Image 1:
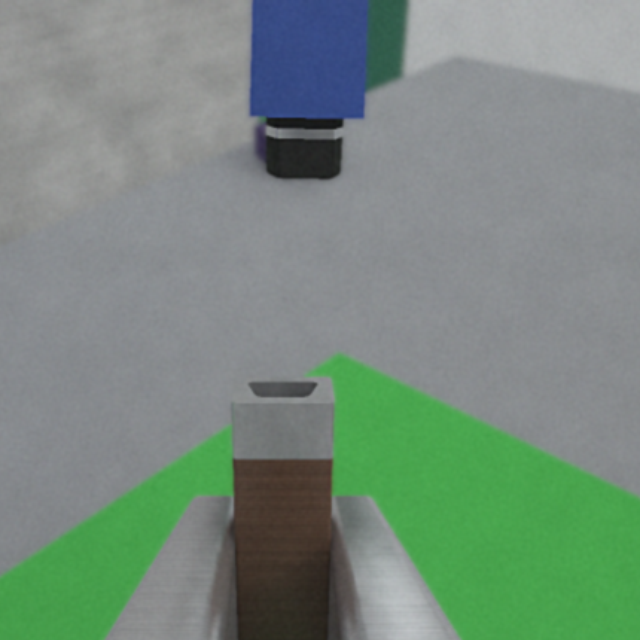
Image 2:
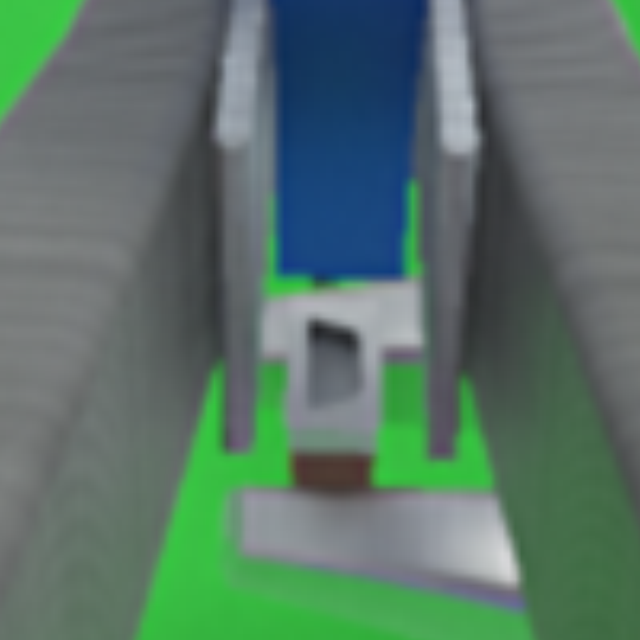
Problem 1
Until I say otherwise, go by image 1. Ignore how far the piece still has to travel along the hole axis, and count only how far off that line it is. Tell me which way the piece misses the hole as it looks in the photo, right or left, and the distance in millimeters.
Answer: Right, 2 millimeters
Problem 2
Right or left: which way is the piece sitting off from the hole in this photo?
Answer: right
